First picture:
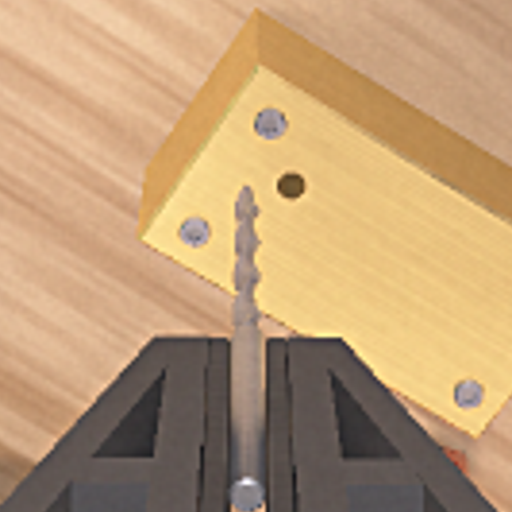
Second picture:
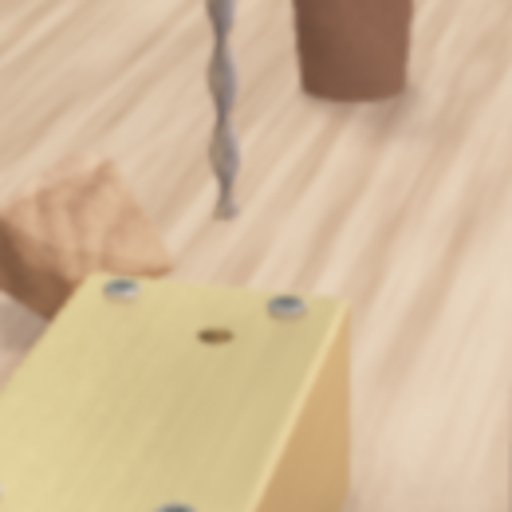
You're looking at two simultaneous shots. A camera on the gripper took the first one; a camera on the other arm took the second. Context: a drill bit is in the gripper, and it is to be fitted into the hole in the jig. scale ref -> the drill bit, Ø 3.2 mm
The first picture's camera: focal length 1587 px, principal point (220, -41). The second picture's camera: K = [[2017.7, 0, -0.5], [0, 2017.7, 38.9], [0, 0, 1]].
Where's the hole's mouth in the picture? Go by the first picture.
(291, 185)
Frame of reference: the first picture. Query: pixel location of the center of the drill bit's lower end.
(248, 196)
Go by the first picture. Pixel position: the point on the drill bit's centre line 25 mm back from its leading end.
(247, 301)
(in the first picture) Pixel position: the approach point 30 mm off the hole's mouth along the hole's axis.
(300, 304)
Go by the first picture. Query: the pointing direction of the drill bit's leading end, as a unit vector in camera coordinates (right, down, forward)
[0.02, -0.29, 0.96]
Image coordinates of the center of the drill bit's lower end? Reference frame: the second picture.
(226, 217)
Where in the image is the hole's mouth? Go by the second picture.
(215, 336)
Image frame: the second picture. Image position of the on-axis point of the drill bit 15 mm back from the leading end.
(222, 76)
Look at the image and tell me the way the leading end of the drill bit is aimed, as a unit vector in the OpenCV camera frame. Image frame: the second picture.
[0.06, 0.96, 0.29]
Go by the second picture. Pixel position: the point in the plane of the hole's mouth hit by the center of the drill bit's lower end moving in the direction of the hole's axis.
(228, 309)
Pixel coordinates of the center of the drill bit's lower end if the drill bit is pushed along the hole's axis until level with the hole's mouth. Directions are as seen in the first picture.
(247, 161)
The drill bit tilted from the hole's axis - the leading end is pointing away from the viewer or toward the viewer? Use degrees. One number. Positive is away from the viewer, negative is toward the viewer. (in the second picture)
0
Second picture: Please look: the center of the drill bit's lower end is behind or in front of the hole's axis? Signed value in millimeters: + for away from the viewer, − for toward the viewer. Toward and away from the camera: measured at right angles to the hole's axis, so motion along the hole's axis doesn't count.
6.3
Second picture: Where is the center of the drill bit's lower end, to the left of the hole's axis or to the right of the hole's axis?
right
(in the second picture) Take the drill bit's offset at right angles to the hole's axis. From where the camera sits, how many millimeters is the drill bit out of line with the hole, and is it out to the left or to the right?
1.4 mm, to the right
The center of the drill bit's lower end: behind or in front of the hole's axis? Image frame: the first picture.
in front
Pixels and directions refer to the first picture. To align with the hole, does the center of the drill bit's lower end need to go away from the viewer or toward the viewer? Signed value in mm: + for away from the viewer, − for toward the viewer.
3.5
